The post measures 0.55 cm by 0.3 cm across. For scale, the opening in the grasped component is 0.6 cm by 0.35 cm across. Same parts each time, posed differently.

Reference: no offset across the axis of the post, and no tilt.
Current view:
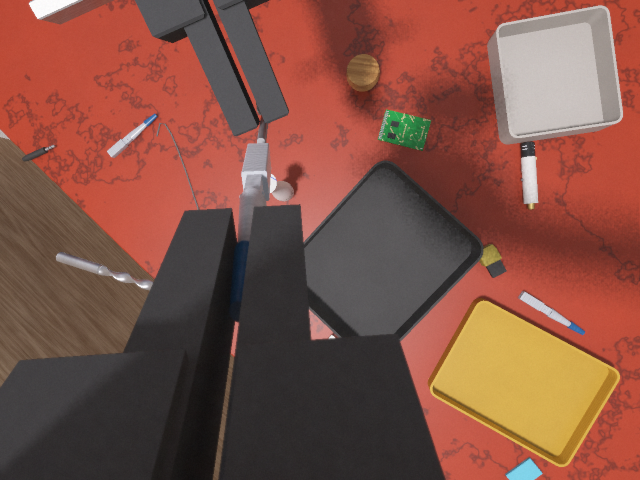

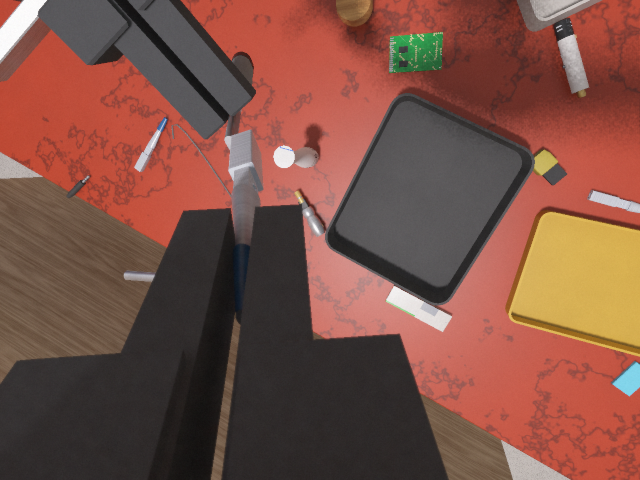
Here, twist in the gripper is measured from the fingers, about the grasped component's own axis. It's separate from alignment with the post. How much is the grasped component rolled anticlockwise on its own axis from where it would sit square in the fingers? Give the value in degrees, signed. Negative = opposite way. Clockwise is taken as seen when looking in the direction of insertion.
14
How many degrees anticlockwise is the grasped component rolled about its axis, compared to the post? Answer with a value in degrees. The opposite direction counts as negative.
-3
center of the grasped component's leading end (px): (246, 145)
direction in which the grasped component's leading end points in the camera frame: [-0.14, -0.59, 0.80]
